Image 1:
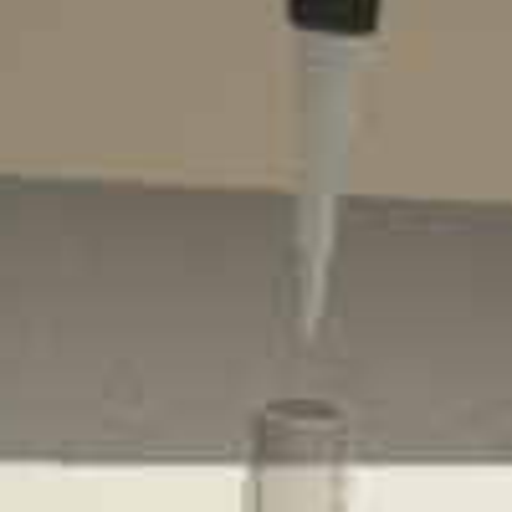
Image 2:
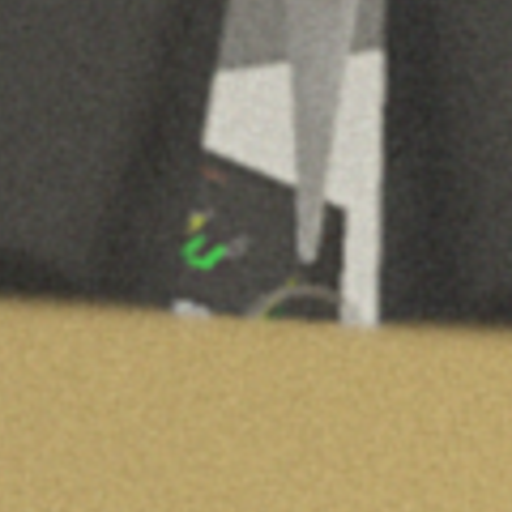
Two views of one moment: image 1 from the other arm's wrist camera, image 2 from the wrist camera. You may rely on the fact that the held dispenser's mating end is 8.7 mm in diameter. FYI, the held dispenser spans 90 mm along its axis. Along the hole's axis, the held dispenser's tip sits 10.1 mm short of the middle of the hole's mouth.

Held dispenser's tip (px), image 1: [309, 335]
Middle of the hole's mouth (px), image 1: [303, 408]
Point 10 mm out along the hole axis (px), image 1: [308, 335]
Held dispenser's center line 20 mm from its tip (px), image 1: [320, 181]
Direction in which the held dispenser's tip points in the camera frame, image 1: [-0.11, 0.93, 0.35]
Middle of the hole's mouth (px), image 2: [303, 327]
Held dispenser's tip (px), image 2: [307, 256]
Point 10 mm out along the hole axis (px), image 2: [307, 256]
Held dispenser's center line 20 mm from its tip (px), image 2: [315, 106]
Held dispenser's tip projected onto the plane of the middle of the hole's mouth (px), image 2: [303, 327]
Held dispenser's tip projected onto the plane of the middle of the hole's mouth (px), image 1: [303, 408]
